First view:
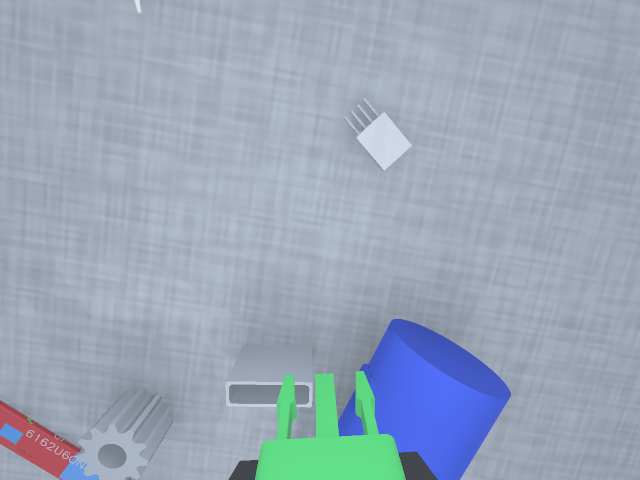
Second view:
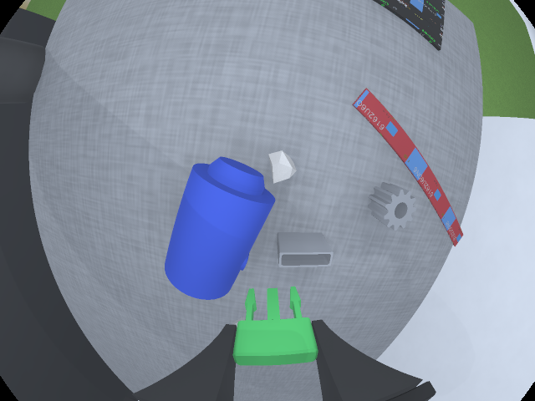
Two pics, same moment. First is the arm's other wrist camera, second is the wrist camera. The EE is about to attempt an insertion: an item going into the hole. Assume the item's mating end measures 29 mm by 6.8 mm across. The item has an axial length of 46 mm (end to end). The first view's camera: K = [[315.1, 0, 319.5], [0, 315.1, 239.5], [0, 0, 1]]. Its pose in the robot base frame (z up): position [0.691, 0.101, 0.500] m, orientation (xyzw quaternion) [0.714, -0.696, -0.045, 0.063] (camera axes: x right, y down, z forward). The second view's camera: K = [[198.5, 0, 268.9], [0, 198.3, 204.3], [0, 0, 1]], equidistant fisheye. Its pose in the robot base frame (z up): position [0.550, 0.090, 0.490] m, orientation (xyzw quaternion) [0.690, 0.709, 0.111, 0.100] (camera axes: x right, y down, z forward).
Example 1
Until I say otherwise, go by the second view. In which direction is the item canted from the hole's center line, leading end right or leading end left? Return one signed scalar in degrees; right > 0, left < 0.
-1

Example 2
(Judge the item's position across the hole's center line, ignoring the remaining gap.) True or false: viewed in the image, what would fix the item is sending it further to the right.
True

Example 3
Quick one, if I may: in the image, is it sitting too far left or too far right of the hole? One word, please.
left

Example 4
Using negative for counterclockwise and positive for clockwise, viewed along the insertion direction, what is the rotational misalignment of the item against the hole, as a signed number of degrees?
-4°

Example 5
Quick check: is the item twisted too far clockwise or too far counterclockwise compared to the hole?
counterclockwise

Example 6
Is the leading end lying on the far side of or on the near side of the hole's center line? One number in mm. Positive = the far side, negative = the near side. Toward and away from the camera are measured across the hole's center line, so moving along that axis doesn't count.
+10

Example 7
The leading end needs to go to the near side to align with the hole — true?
yes

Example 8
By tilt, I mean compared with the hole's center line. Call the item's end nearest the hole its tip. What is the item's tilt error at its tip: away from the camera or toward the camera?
The tip is off by 4° away from the camera.

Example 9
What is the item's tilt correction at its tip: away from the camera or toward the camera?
The tip needs 4° toward the camera.

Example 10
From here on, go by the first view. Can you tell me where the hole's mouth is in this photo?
[269, 394]

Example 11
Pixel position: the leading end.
[324, 381]

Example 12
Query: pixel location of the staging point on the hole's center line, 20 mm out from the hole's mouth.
[260, 435]

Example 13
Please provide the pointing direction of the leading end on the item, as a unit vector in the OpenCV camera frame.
[-0.02, -0.22, 0.97]

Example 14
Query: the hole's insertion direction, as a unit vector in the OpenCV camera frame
[-0.02, -0.15, 0.99]

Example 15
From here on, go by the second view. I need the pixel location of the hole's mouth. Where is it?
[306, 259]

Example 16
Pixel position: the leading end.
[272, 292]

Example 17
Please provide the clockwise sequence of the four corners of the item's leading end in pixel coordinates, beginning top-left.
[248, 288], [295, 286], [295, 295], [250, 297]

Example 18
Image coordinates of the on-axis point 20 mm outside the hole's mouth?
[313, 280]

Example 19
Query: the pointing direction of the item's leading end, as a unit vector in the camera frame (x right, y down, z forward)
[-0.02, -0.22, 0.97]

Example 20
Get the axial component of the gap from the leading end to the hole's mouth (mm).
13 mm

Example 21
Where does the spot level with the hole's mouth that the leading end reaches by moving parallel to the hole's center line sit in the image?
[271, 278]

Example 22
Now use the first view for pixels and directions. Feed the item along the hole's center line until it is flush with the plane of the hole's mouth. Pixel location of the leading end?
[323, 360]

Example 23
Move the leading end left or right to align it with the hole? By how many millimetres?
left, 19 mm

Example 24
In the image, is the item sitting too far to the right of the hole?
Yes

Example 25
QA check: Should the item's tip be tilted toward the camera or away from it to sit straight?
The tip should be tilted 4° away from the camera.
